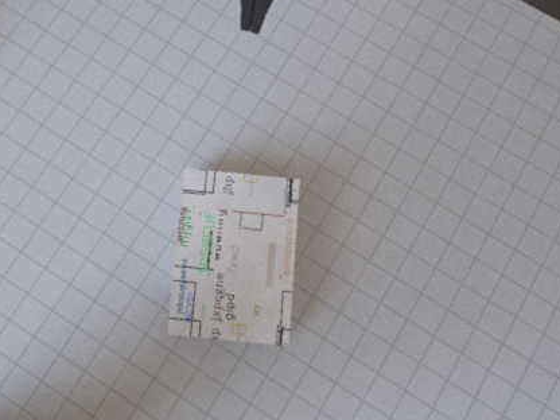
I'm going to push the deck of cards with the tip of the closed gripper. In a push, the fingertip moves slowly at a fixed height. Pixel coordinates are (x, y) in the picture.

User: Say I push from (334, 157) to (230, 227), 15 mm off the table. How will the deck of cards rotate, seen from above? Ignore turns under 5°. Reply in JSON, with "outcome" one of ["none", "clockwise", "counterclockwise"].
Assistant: {"outcome": "counterclockwise"}

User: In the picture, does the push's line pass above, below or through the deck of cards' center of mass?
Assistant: Above it

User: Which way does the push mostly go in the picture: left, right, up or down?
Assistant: left
